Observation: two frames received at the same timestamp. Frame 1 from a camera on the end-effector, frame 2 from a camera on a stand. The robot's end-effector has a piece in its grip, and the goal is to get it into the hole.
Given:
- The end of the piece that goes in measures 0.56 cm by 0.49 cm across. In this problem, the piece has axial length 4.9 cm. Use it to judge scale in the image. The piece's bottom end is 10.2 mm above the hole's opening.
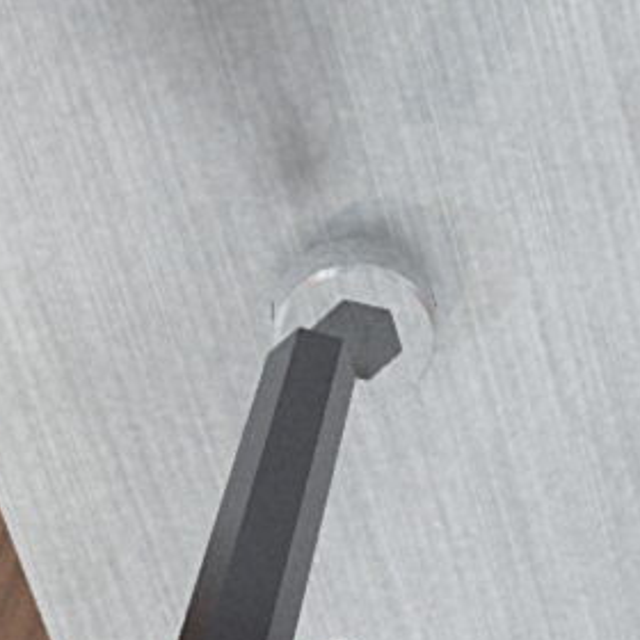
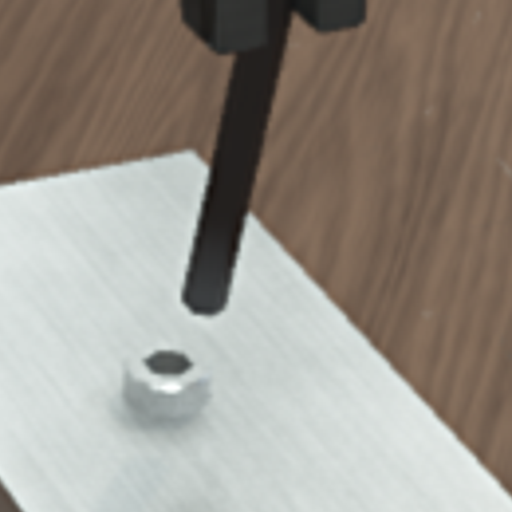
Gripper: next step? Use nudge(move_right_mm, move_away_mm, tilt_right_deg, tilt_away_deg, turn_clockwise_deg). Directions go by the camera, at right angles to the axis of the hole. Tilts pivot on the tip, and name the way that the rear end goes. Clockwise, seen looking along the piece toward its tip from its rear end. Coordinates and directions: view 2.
nudge(-3.8, 3.4, -9, -2, 1)
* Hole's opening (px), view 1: (356, 340)
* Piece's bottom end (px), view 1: (312, 363)
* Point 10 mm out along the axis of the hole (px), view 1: (361, 417)
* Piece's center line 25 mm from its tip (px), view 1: (246, 601)
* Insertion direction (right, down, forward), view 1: [0.03, -0.40, 0.92]
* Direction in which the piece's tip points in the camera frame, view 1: [0.19, -0.40, 0.90]
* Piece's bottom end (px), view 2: (202, 307)
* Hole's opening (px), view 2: (168, 363)
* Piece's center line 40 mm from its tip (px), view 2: (269, 9)
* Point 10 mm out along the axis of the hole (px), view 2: (171, 292)
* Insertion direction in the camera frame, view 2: [-0.06, 0.91, 0.42]
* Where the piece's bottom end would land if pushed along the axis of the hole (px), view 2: (198, 379)
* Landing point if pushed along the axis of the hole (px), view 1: (309, 286)

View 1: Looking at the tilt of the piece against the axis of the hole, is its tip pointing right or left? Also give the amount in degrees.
Right, 9 degrees
